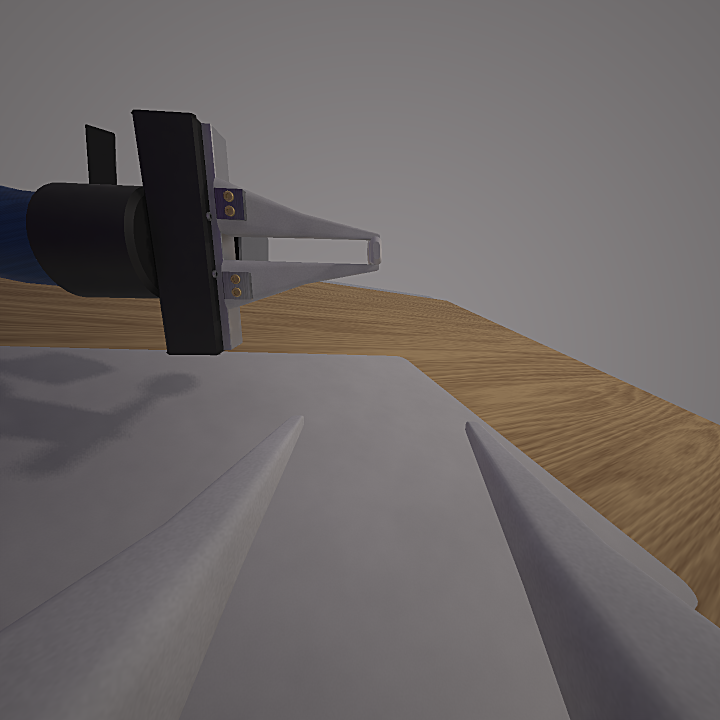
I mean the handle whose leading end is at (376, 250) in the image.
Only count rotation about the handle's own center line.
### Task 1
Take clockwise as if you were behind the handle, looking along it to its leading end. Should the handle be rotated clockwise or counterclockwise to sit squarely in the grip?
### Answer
Counterclockwise
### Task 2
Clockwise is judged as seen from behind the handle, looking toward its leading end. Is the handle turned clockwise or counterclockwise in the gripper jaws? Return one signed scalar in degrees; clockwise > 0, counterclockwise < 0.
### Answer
4
